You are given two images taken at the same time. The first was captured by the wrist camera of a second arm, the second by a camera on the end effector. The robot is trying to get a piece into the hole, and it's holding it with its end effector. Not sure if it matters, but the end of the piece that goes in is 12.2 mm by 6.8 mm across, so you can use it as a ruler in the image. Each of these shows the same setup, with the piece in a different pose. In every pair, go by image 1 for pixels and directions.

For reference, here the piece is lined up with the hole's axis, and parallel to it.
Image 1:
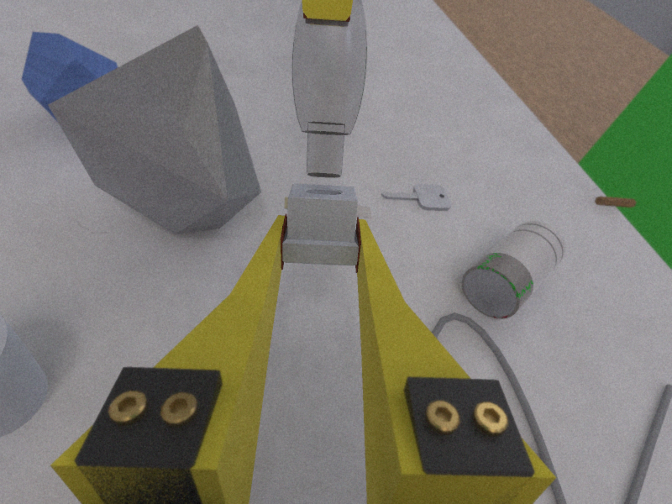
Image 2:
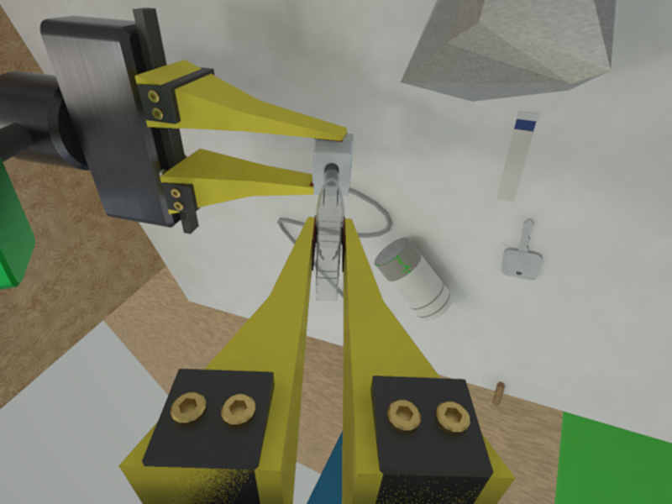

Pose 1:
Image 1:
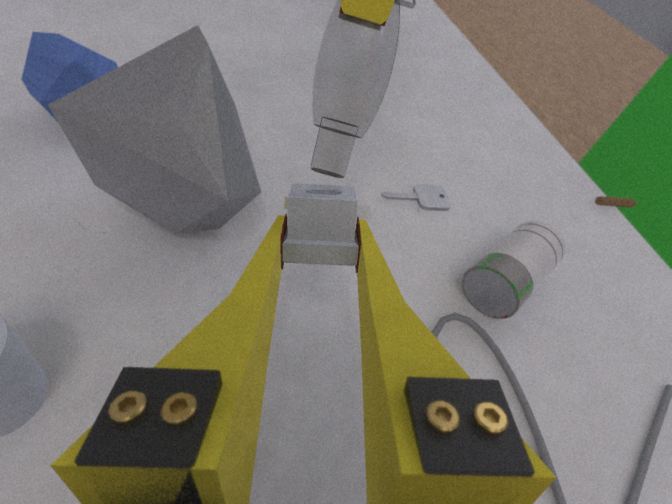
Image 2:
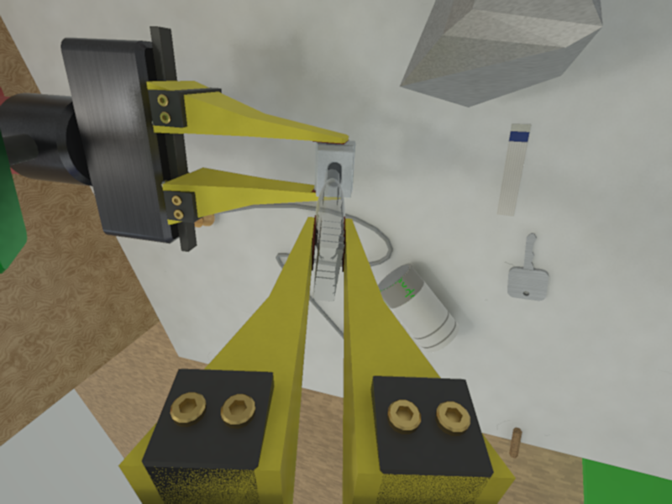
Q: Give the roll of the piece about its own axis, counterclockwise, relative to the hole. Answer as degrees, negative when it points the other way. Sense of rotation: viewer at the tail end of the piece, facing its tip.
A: -5
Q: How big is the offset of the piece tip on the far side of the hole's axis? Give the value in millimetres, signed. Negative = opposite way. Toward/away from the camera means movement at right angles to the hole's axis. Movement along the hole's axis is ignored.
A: -1
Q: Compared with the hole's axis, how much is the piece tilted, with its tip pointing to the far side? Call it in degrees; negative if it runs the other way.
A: 0
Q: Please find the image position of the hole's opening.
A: (323, 191)

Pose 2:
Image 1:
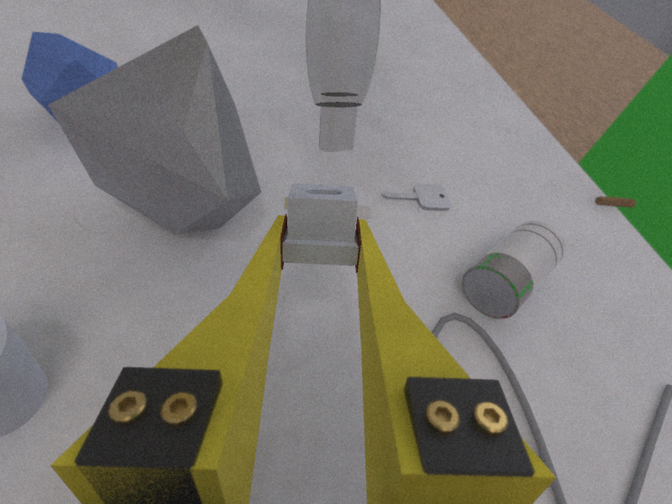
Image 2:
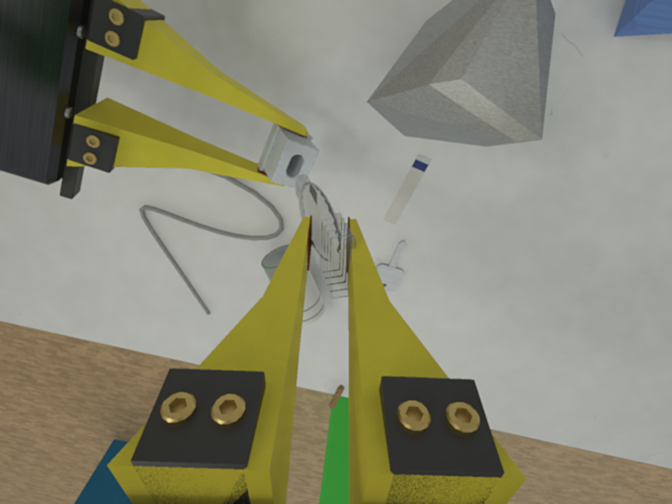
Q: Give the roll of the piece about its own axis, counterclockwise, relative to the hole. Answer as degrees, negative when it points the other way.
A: +25
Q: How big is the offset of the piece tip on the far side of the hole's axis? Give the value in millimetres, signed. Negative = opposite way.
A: 0
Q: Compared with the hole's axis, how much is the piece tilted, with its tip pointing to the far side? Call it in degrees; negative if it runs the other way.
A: +7
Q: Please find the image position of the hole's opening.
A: (323, 191)

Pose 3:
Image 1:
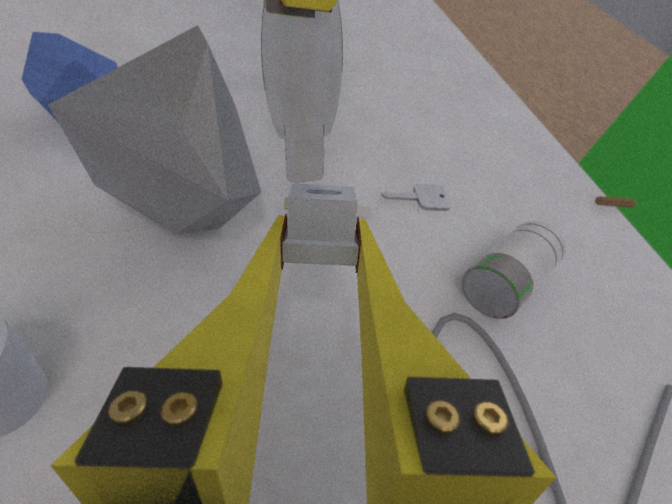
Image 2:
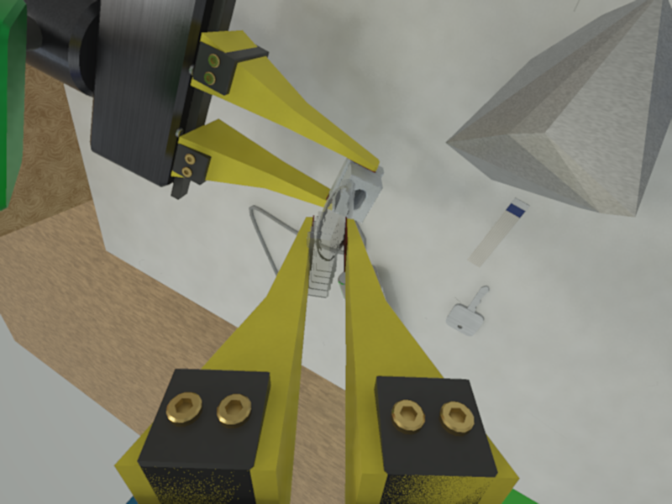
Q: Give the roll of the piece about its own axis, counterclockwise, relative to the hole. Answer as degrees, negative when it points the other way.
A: +22
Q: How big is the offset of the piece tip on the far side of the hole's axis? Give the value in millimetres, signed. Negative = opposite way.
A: -8
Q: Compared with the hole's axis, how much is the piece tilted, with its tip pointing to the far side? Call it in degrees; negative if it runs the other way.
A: +11
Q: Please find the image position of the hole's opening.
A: (323, 191)

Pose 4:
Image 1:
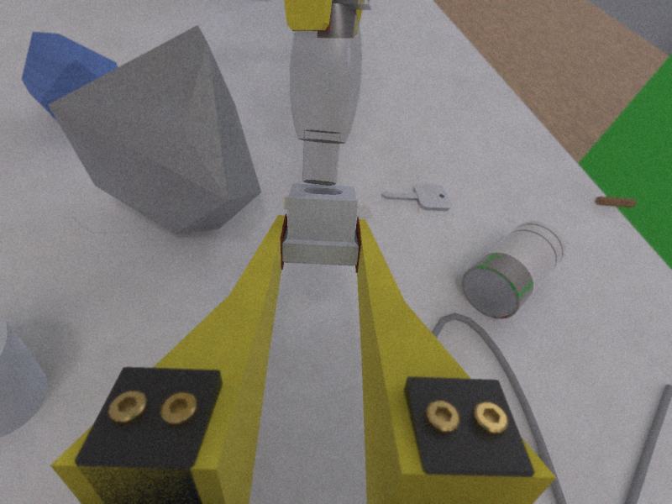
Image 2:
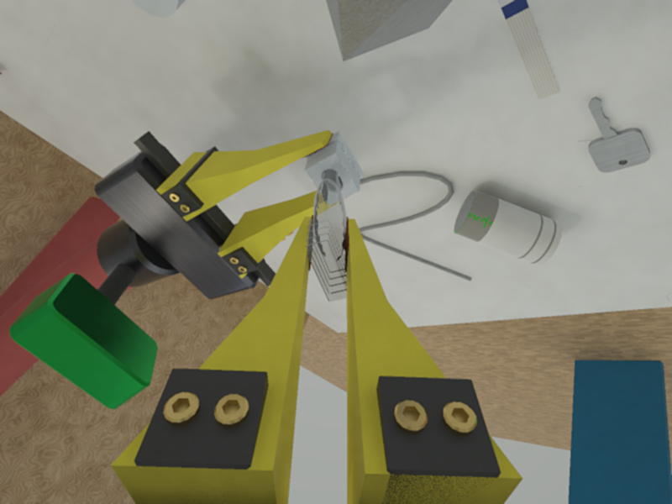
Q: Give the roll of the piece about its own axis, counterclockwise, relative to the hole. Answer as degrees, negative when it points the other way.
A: -13
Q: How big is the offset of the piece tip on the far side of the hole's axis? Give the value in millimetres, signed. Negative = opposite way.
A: +1
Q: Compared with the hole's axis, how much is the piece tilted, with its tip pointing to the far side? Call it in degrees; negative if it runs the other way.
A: -2
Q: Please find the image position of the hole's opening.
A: (323, 191)

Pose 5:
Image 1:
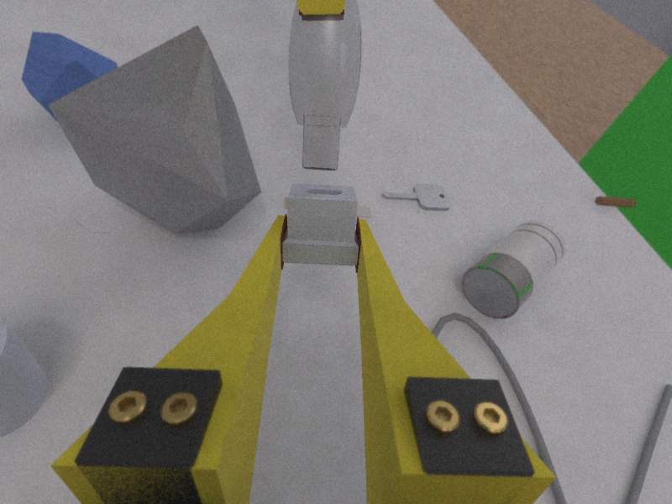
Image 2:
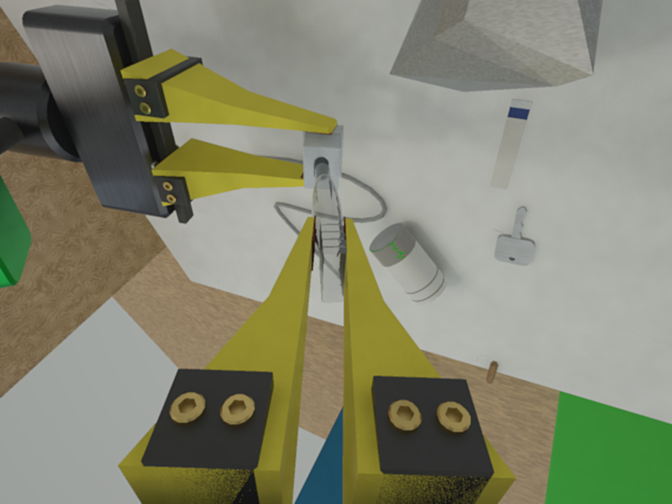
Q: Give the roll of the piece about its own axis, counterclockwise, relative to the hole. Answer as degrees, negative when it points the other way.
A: -1
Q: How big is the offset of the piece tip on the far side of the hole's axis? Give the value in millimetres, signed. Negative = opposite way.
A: +1
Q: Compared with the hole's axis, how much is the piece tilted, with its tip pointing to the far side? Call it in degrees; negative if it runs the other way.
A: -5
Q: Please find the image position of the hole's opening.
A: (323, 191)
